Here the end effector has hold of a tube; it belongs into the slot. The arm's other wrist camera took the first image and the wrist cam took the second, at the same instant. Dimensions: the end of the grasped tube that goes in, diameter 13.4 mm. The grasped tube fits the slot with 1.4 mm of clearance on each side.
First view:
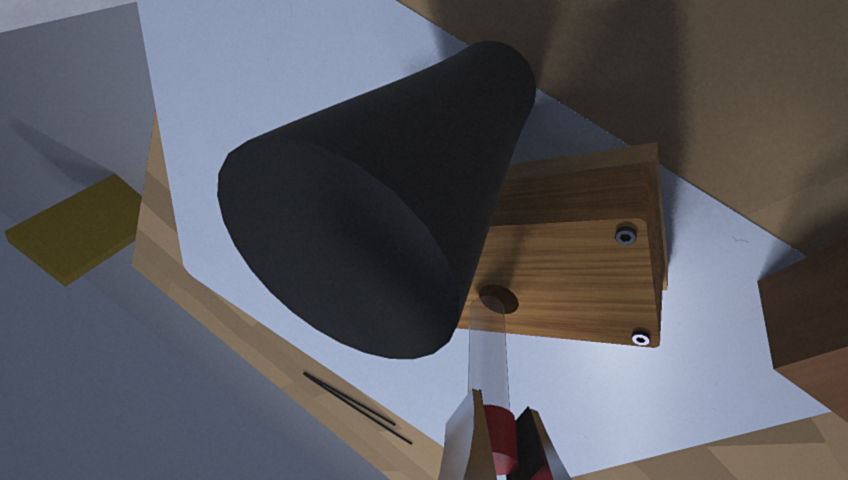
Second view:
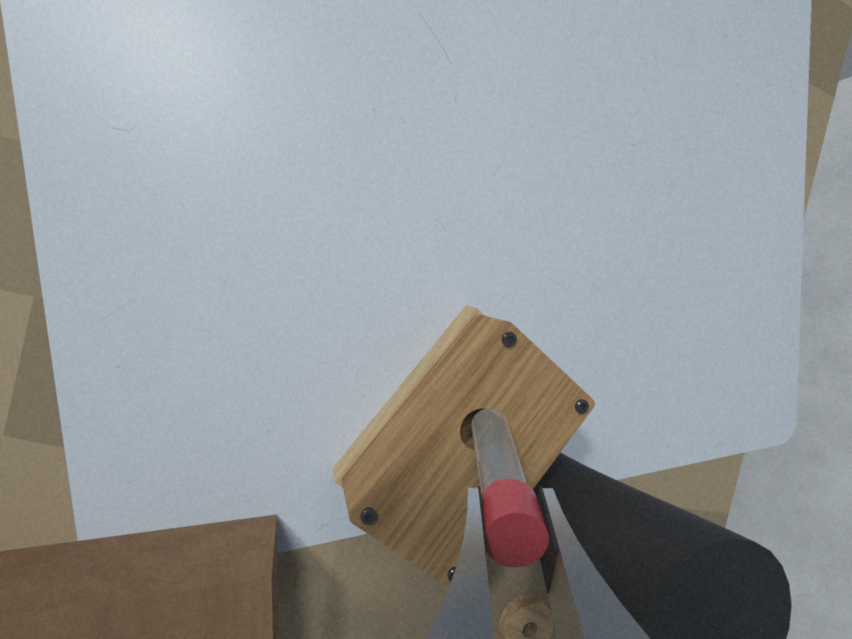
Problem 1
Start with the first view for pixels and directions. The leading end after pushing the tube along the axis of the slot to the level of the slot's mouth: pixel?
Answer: (489, 300)

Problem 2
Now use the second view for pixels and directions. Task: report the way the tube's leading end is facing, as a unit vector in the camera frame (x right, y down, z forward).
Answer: [0.01, -0.26, 0.97]

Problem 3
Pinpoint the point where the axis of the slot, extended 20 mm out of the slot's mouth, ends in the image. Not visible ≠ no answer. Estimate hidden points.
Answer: (502, 449)

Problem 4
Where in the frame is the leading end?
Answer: (489, 423)

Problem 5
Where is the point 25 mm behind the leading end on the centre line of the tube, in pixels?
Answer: (498, 461)

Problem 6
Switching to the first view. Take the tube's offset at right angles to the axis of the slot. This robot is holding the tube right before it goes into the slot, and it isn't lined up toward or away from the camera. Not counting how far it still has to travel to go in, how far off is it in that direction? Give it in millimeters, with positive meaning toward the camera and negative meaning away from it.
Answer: -2.5 mm

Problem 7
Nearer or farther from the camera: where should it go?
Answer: nearer

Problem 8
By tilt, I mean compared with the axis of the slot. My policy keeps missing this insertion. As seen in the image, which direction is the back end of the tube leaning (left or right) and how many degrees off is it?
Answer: Right, 19 degrees

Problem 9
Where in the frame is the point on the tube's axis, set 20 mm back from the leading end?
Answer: (487, 348)

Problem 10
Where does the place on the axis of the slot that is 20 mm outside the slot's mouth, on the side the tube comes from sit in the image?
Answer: (481, 338)

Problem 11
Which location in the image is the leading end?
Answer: (486, 306)

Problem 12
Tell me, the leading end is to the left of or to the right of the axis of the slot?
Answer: Left

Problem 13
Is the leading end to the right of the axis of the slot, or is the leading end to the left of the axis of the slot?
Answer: Left

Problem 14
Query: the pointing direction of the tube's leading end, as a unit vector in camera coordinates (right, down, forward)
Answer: [0.11, -0.64, 0.76]

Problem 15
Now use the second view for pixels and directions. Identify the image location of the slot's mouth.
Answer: (480, 429)

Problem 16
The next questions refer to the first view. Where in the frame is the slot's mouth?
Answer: (498, 299)

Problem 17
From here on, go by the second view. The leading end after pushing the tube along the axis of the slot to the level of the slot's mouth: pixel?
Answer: (485, 420)

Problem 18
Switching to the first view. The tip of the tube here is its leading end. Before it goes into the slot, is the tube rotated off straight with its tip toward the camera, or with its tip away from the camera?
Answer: It's rotated with its tip away from the camera.

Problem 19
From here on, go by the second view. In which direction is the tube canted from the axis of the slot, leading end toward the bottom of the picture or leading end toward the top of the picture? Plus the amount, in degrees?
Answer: 10 degrees up

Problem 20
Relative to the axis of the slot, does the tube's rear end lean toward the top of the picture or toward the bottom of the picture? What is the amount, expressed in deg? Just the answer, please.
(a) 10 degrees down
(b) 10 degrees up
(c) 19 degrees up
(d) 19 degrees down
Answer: a
